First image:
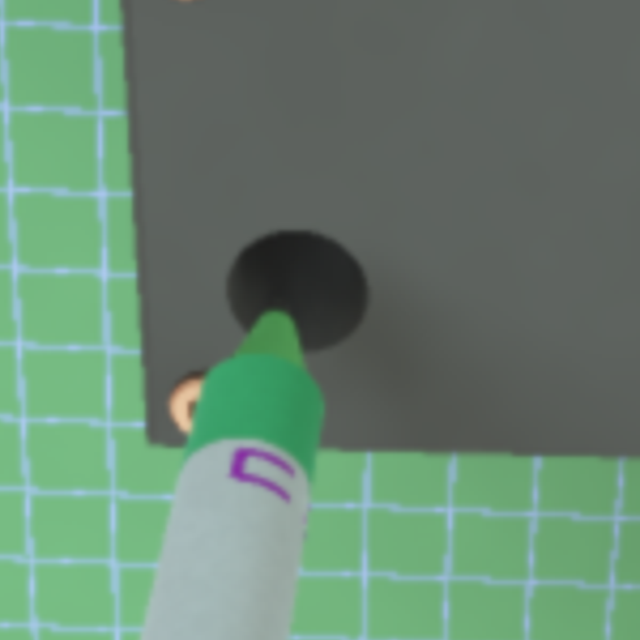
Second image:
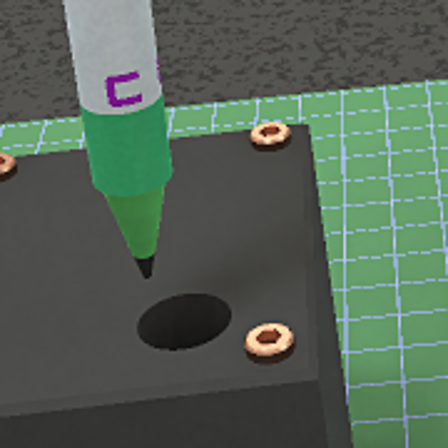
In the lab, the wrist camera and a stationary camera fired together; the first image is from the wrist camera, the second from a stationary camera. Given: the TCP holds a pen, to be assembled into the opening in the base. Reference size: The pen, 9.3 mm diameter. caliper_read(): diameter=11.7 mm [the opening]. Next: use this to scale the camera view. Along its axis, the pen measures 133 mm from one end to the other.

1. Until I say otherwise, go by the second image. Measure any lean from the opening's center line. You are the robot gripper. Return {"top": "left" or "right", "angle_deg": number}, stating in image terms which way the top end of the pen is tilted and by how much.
{"top": "right", "angle_deg": 3}
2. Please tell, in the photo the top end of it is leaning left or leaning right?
right
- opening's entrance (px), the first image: x=297, y=292
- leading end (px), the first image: x=281, y=302
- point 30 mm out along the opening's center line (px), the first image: x=256, y=499
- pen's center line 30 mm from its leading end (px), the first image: x=235, y=537
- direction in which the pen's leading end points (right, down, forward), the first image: [-0.02, -0.52, 0.86]
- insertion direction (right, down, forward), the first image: [-0.03, -0.48, 0.88]
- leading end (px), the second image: x=147, y=276
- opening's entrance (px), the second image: x=184, y=321
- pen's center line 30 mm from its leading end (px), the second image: x=114, y=54
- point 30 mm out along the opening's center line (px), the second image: x=143, y=108
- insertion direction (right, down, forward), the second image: [0.09, 0.87, 0.48]
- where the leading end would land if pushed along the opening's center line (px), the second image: x=157, y=326
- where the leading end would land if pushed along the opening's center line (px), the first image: x=290, y=257
